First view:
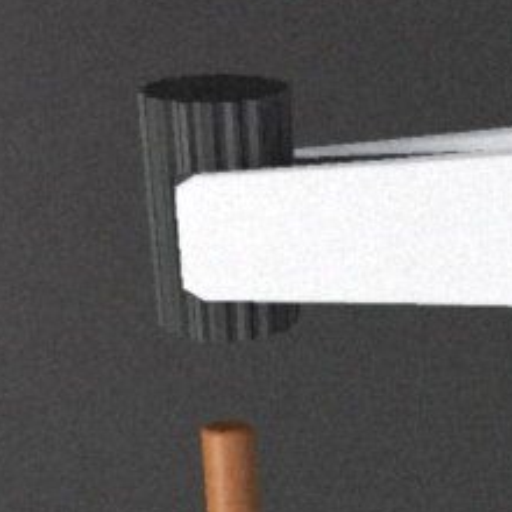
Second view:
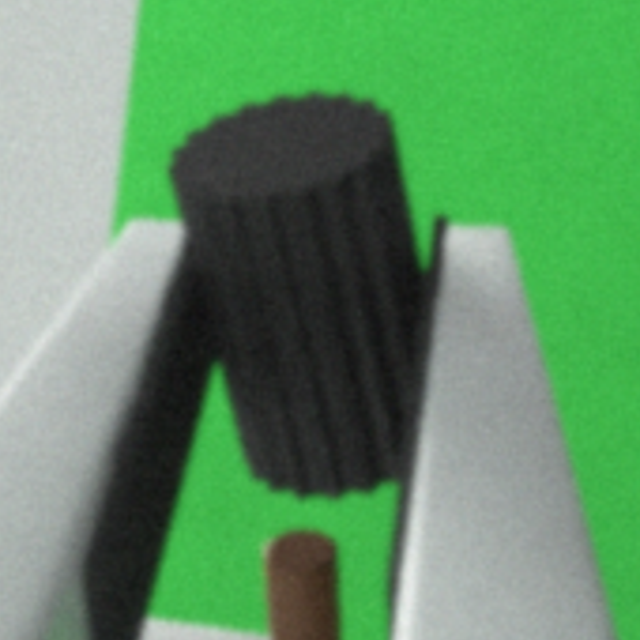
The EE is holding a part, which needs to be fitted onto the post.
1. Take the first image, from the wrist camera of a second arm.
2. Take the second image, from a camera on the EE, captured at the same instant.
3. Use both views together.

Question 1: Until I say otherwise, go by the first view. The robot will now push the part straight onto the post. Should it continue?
Not yet. Swing the part's back end 9° to the far side, pivoting on its leading end. Shift the part 1 mm left and 4 mm to the near side. Then push it straight on.
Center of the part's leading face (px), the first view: (229, 317)
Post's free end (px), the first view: (227, 426)
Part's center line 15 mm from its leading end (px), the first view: (219, 168)
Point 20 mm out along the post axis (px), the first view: (213, 224)
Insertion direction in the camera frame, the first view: [0.02, 0.93, 0.36]
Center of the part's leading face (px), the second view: (349, 436)
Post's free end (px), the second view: (301, 548)
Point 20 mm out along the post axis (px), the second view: (287, 304)
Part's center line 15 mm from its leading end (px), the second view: (304, 245)
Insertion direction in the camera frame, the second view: [-0.01, 0.86, 0.51]
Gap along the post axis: 10 mm
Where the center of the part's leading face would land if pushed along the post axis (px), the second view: (354, 558)
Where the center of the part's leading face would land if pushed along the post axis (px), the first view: (235, 416)

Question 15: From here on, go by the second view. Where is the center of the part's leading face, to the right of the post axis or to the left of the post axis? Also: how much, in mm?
4 mm right

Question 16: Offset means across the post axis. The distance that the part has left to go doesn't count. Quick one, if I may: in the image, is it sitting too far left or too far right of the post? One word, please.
right
